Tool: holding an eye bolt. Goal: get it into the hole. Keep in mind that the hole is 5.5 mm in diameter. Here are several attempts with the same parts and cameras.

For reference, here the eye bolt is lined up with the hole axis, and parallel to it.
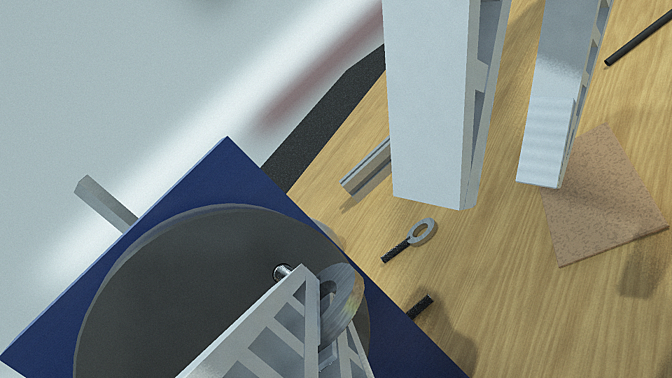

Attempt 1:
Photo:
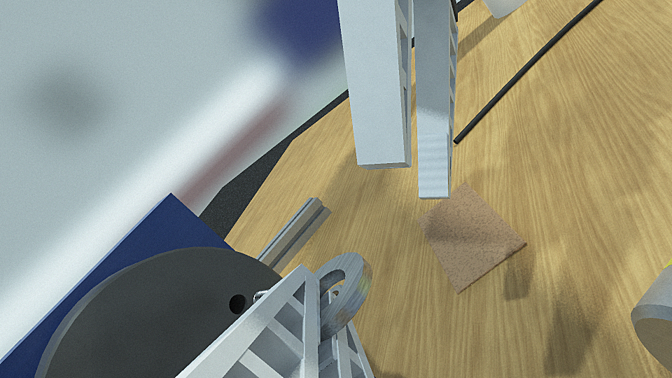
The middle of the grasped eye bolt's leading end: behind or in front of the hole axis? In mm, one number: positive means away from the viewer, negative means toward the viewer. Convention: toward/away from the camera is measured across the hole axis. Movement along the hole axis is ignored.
-1.1
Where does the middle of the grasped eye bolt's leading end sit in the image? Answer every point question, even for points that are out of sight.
(261, 300)

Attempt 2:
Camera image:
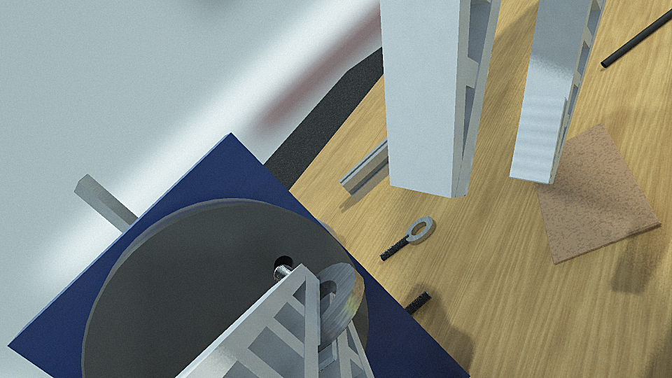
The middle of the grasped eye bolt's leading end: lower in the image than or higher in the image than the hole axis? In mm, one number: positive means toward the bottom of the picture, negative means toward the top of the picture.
1.2
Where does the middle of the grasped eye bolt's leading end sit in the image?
(282, 273)

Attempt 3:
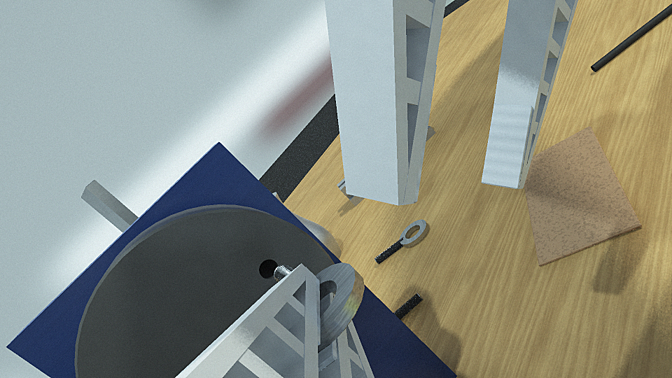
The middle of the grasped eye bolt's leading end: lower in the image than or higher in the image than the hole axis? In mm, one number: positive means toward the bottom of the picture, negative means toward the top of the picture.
-0.8
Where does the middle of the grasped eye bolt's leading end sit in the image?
(282, 273)

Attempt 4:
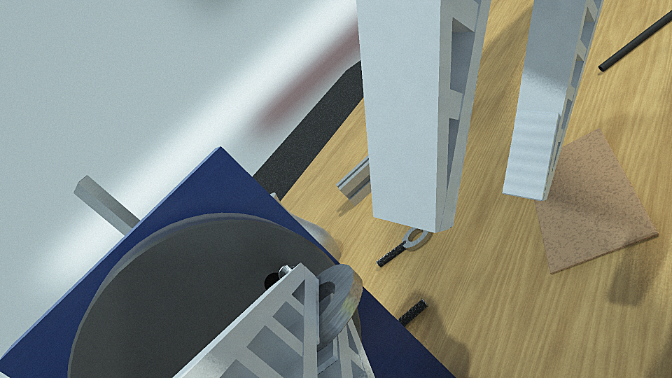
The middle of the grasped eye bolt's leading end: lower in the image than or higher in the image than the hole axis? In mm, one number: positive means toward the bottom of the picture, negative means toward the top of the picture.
-2.8
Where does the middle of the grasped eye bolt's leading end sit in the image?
(287, 273)

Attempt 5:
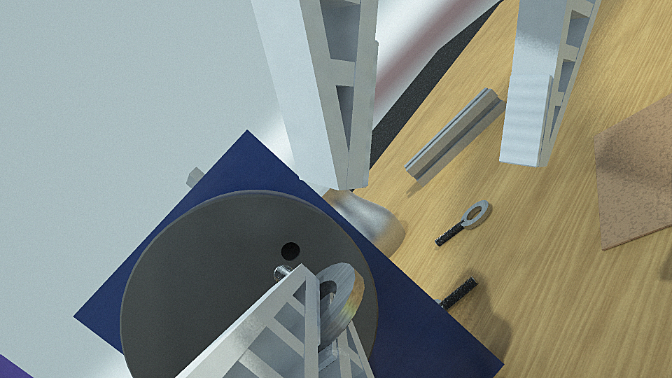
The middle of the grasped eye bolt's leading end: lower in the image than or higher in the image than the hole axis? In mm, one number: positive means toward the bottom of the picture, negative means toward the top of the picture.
2.9
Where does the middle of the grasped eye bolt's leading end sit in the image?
(282, 273)

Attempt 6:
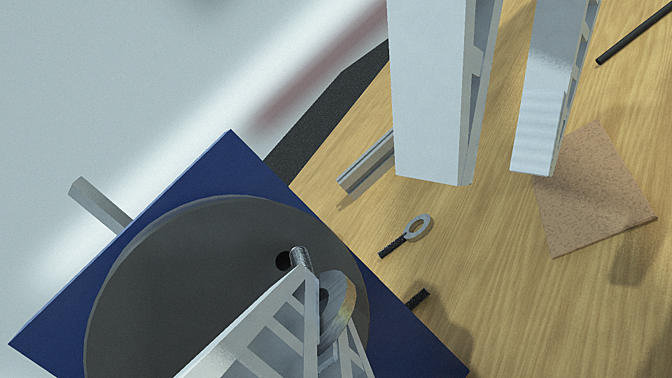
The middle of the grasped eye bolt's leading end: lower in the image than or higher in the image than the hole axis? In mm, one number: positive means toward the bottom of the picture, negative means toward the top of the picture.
-2.5
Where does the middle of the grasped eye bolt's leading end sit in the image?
(298, 254)

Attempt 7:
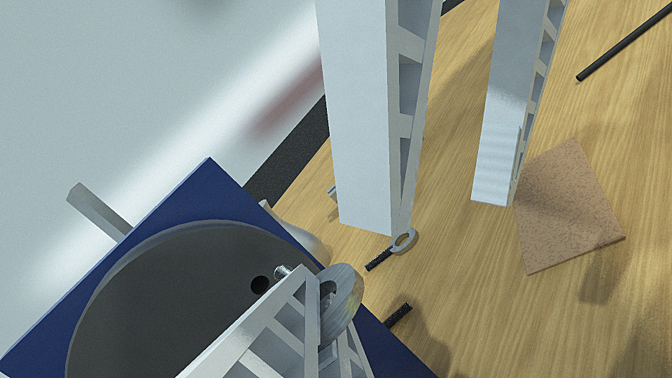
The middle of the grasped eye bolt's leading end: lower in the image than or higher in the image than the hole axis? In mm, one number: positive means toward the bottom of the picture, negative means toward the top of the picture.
-5.3
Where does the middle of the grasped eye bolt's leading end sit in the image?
(282, 273)
